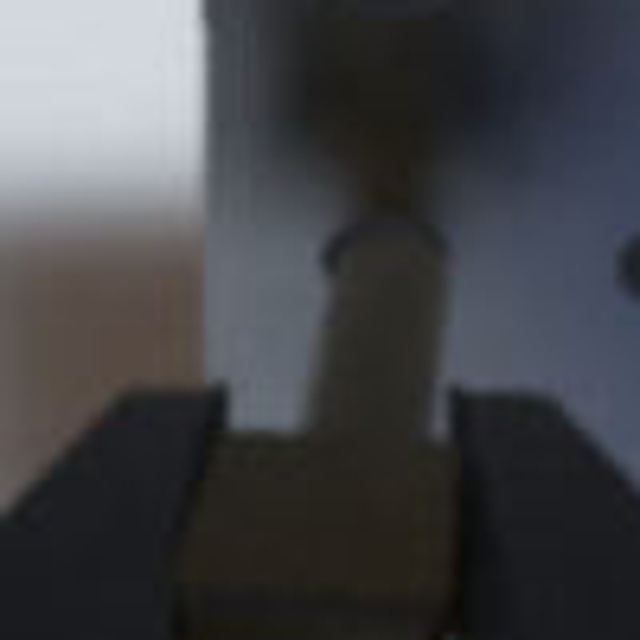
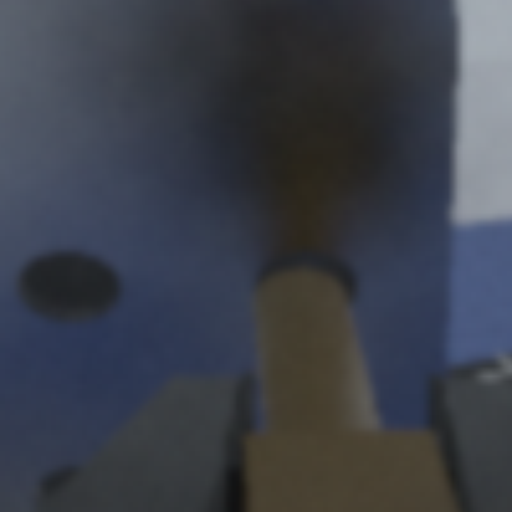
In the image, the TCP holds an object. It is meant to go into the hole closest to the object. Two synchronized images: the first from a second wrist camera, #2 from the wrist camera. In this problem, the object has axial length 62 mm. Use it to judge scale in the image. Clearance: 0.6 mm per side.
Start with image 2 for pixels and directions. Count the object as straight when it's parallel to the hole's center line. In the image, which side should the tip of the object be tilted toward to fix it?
Right
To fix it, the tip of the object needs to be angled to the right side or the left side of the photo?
It needs to be angled to the right side.
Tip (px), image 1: (393, 274)
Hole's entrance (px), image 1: (385, 262)
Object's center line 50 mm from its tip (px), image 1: (329, 590)
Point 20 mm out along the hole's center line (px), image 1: (382, 356)
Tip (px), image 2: (299, 300)
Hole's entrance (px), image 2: (306, 287)
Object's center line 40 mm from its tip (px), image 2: (332, 487)
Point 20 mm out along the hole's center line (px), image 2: (307, 364)
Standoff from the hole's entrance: 0.33 cm
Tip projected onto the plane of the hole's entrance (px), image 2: (299, 288)
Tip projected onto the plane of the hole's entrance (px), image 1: (393, 261)
